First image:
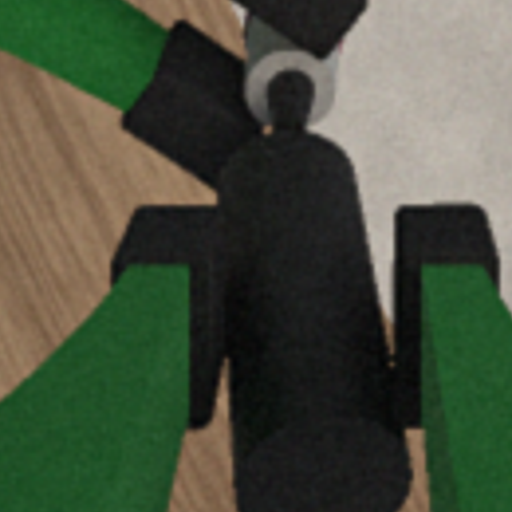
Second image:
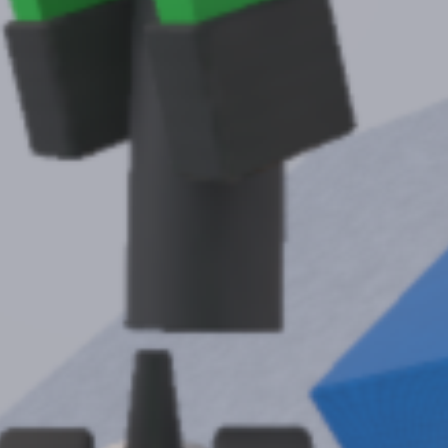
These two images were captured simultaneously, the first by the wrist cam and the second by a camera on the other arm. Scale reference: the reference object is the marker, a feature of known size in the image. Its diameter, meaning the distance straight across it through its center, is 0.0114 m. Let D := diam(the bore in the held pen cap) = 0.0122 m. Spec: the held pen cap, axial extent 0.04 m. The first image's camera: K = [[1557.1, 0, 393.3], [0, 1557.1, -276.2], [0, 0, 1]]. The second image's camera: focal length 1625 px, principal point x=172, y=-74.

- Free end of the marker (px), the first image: x=288, y=132
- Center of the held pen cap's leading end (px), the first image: x=286, y=186
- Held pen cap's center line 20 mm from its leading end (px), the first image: x=302, y=318
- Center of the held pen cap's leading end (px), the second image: x=204, y=330
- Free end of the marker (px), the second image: x=152, y=352
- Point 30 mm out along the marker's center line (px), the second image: x=148, y=32
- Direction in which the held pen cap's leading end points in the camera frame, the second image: [-0.02, 0.98, -0.22]
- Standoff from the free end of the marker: 1.3 mm
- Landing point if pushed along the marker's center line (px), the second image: x=204, y=345
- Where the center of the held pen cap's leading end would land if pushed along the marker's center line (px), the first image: x=286, y=180

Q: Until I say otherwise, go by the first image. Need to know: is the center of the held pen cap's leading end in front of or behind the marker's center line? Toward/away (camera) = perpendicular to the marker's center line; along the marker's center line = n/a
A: Behind

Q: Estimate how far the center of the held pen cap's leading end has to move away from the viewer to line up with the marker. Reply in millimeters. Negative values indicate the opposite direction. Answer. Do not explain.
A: -5.8

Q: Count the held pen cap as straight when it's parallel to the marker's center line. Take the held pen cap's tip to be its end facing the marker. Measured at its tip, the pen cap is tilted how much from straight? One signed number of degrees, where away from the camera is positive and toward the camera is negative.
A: -7°

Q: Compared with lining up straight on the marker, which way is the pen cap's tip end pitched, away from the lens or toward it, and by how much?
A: Toward the lens, 7°

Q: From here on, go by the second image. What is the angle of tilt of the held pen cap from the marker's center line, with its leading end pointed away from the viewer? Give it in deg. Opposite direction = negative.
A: -9

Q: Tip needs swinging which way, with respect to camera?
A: Away from the camera.

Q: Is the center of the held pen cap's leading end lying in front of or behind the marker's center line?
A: Behind

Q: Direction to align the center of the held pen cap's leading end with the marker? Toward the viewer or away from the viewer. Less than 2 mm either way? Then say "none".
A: Toward
